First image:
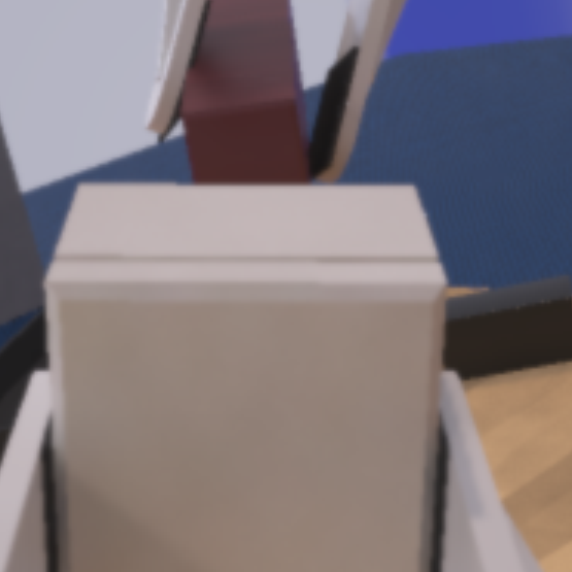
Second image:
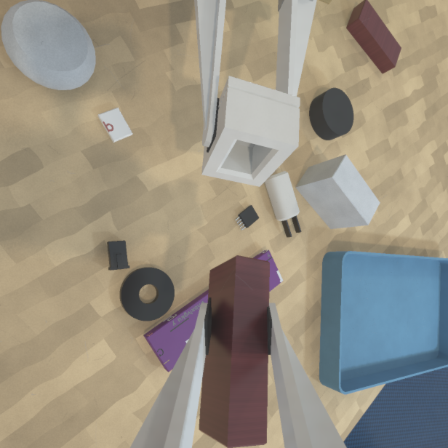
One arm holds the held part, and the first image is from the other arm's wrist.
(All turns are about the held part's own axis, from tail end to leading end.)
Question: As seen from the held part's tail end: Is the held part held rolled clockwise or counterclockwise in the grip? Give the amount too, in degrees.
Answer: clockwise, 27°

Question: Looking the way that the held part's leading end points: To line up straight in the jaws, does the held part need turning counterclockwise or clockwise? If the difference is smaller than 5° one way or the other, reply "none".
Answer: counterclockwise

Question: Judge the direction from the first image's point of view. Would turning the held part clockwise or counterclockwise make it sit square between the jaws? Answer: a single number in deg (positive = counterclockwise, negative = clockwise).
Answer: -27
